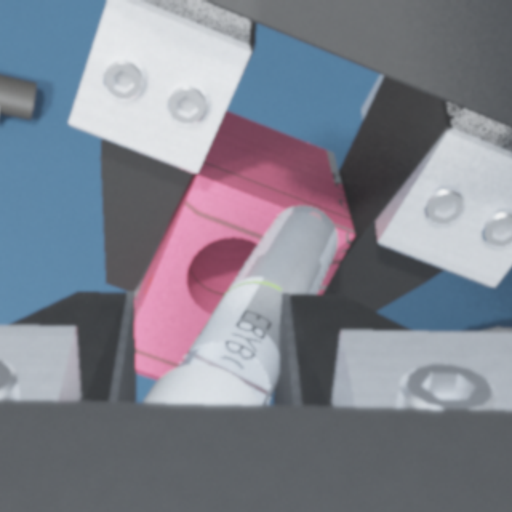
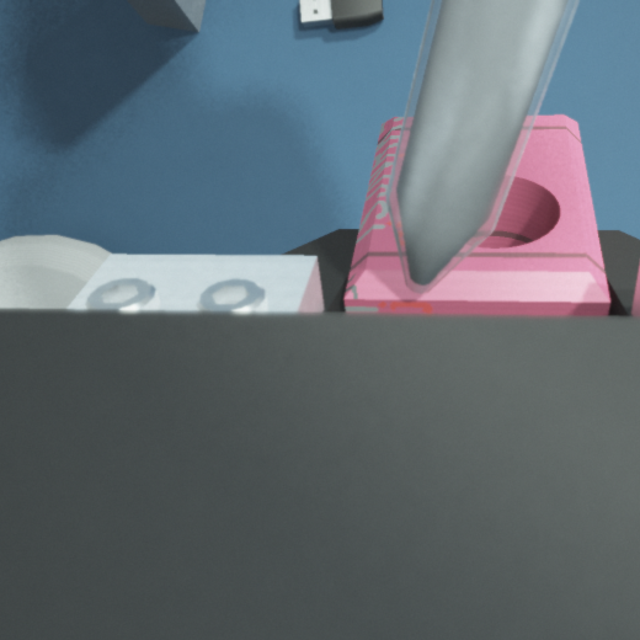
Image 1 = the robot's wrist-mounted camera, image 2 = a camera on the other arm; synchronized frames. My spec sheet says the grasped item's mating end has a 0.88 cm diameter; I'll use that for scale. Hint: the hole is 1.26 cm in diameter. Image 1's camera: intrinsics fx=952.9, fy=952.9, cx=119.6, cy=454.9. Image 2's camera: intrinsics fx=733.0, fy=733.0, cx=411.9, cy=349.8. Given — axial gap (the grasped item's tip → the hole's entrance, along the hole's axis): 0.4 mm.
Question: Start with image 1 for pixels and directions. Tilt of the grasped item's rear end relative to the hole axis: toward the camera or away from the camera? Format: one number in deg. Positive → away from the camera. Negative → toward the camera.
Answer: -7

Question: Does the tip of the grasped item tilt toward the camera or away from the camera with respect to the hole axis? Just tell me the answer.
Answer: away

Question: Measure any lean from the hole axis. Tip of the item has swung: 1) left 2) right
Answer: 2

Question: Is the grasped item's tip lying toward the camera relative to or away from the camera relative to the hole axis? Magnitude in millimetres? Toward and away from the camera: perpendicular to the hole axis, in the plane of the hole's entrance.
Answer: toward, 7.3 mm

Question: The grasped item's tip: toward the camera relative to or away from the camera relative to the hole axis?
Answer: toward

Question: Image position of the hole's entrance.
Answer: [231, 279]

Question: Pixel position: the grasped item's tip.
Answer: [313, 220]

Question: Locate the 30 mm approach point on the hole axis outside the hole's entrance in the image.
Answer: [233, 400]

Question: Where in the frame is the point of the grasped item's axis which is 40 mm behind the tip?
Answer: [244, 347]

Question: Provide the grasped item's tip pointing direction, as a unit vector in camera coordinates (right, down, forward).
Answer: [0.33, -0.51, 0.79]

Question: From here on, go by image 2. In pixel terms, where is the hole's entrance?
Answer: [494, 209]

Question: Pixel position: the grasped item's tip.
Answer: [418, 285]

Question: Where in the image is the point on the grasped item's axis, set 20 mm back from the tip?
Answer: [487, 56]

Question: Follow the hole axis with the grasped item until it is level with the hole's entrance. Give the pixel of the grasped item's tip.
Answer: [418, 289]

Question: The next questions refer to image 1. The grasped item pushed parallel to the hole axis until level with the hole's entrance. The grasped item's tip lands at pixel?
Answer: [313, 219]
